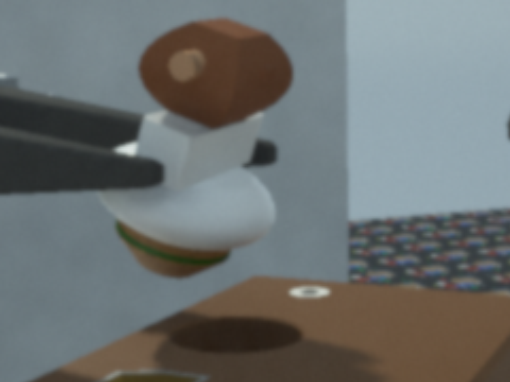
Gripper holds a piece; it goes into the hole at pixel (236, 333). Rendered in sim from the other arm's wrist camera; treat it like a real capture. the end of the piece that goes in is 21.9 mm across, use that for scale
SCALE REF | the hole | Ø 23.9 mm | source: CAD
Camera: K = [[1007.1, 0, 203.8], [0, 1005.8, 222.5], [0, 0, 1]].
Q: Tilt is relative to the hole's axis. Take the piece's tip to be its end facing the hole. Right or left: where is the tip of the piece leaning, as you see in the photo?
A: left
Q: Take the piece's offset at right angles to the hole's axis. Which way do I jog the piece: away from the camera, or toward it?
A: toward
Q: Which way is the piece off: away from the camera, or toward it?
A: away
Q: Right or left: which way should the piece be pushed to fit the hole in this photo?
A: It should be pushed to the right.
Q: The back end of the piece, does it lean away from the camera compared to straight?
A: No
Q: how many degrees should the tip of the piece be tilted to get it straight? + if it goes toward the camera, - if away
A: +13°
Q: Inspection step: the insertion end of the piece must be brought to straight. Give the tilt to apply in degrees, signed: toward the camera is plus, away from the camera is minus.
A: 13°
